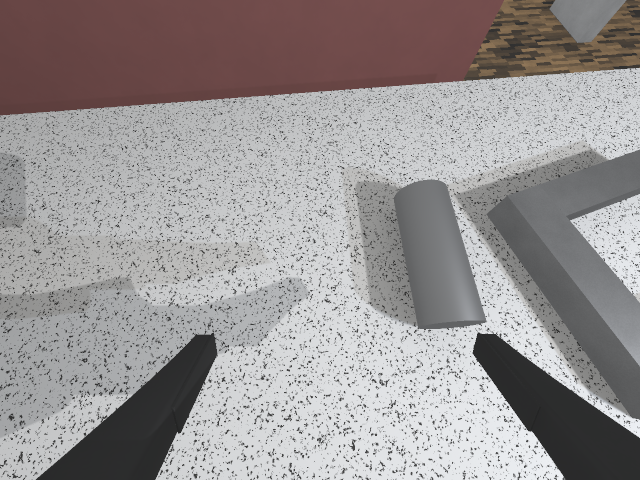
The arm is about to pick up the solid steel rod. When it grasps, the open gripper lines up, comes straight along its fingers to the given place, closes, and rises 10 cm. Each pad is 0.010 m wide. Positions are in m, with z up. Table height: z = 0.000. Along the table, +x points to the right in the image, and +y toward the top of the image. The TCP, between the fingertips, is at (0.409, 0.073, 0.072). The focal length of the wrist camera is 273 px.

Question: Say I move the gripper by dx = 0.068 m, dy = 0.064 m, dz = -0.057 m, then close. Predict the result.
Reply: It's held firmly, and lifts cleanly.
